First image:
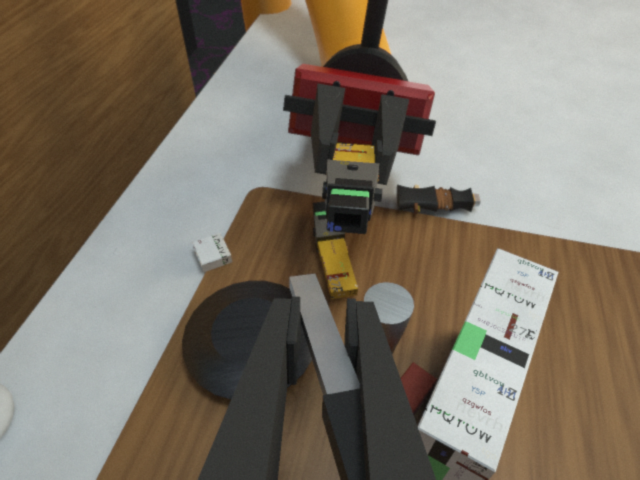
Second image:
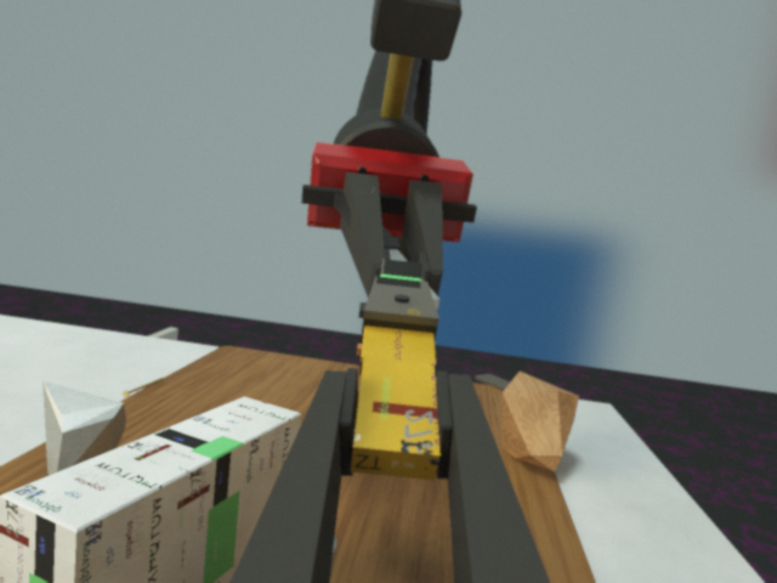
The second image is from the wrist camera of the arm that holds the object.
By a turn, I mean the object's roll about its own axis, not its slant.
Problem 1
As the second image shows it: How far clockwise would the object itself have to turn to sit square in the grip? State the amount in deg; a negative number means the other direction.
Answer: -6
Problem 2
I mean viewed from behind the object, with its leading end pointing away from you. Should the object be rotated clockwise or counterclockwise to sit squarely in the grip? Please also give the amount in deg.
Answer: Counterclockwise, 6 deg
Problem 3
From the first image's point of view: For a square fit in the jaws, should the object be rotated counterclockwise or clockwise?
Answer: Clockwise
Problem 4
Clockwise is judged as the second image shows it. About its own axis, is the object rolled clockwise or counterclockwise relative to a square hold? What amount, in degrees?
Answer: Clockwise, 6 deg
